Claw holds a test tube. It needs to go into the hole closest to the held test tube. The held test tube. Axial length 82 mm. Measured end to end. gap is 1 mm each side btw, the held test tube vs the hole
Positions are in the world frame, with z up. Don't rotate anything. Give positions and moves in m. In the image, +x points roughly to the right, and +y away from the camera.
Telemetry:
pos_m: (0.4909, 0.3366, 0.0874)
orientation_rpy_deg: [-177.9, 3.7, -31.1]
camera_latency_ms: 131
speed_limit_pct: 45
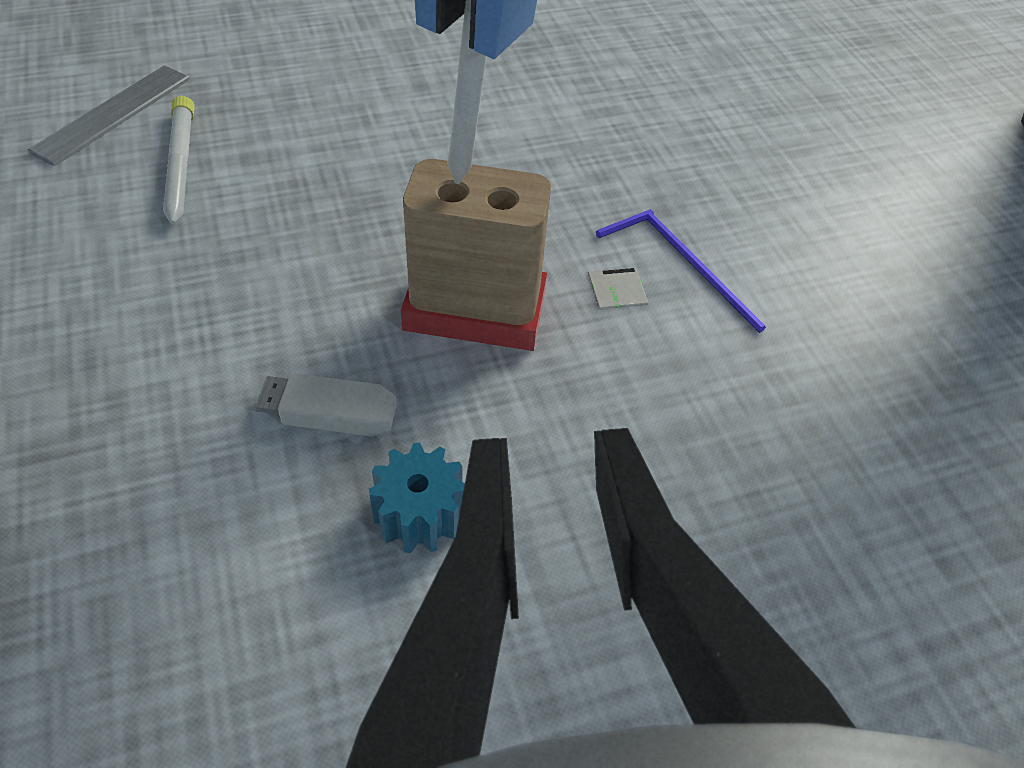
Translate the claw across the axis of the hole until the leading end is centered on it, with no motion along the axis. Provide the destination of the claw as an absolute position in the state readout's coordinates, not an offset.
(0.4892, 0.3359, 0.0874)
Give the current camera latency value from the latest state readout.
131 ms
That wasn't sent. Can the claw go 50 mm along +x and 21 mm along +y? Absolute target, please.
(0.5409, 0.3576, 0.0874)
